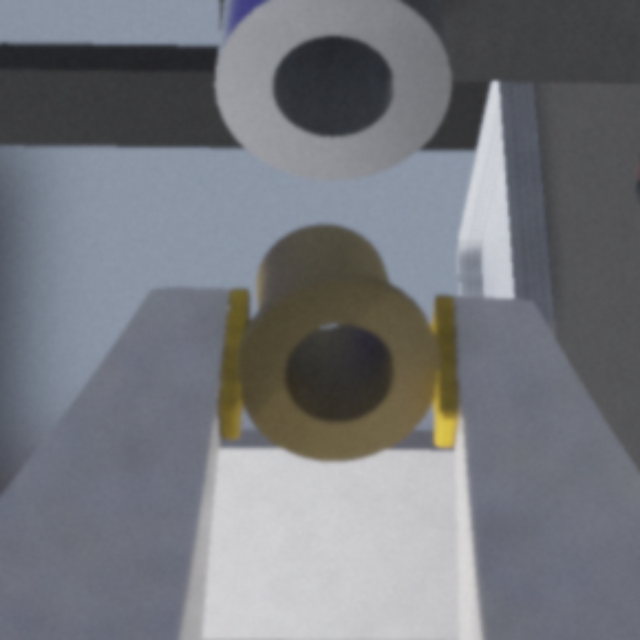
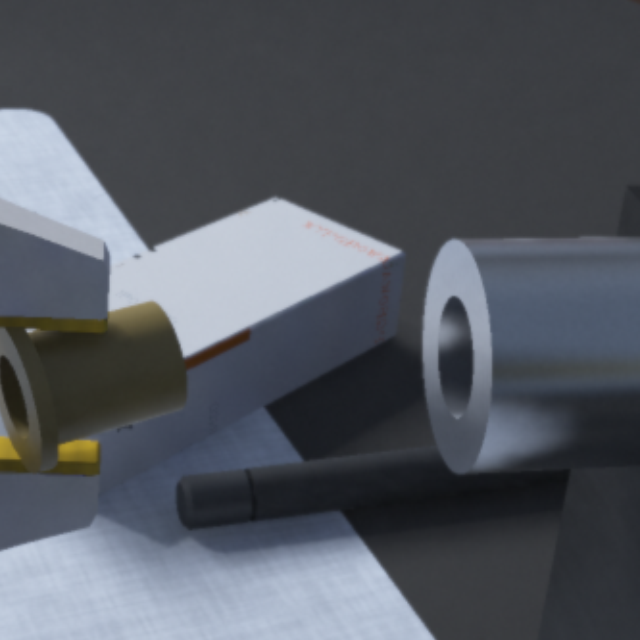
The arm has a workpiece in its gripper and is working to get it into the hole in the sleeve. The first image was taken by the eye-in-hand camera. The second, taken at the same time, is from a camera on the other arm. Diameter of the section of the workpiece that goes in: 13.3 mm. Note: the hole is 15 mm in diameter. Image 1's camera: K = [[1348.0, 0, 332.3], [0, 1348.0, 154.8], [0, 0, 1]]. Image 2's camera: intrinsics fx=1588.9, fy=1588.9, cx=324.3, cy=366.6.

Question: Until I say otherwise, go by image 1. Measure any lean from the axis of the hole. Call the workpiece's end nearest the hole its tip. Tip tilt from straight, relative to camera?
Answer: 17° away from the camera.
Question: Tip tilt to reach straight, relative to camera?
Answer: 17° toward the camera.
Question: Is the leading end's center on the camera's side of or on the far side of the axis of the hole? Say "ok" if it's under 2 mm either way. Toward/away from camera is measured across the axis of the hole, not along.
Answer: ok
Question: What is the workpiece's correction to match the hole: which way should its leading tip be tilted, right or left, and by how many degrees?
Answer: Right, 5 degrees
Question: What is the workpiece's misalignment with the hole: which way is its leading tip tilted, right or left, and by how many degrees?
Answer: Left, 5 degrees
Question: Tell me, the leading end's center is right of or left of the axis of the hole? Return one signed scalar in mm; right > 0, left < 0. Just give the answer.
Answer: -1
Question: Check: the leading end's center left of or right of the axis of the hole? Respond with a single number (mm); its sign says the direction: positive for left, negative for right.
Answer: 1
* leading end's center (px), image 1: (321, 284)
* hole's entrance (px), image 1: (333, 87)
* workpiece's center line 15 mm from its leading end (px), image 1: (336, 355)
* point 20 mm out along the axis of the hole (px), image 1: (334, 189)
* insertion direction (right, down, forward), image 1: [0.00, -0.60, 0.80]
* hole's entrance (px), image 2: (455, 356)
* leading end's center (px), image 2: (164, 356)
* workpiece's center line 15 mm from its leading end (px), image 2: (42, 389)
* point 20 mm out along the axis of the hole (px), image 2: (295, 361)
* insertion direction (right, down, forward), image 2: [0.98, -0.03, 0.21]
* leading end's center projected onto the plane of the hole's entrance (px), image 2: (456, 347)
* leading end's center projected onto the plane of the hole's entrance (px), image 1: (322, 86)
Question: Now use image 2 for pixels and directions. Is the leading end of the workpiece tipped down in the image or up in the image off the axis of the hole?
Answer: up
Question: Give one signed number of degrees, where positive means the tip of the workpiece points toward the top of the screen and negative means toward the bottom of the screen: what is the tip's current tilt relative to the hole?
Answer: 13
